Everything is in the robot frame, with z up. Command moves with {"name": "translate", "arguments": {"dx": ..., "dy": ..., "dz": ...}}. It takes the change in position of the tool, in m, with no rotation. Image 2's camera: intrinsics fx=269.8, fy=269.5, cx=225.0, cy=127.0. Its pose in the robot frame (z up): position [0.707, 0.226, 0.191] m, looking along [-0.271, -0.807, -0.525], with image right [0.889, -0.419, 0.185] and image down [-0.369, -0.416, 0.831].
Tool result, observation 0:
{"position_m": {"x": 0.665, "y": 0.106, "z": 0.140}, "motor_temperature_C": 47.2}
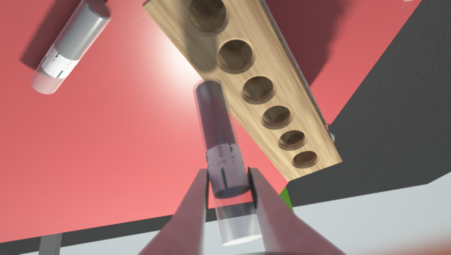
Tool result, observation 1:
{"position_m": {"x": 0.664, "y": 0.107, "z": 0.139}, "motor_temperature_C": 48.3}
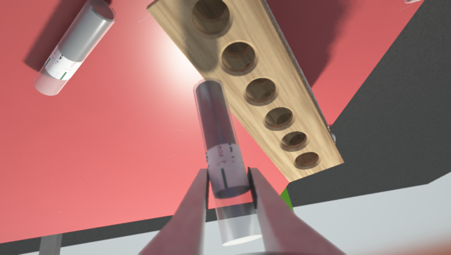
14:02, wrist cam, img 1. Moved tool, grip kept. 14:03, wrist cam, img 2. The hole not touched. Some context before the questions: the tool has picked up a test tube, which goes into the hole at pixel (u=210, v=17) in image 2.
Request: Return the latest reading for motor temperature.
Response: 48.3 C
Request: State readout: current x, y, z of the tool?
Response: {"x": 0.664, "y": 0.107, "z": 0.139}
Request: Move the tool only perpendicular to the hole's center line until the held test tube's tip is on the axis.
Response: {"name": "translate", "arguments": {"dx": 0.019, "dy": 0.029, "dz": -0.008}}
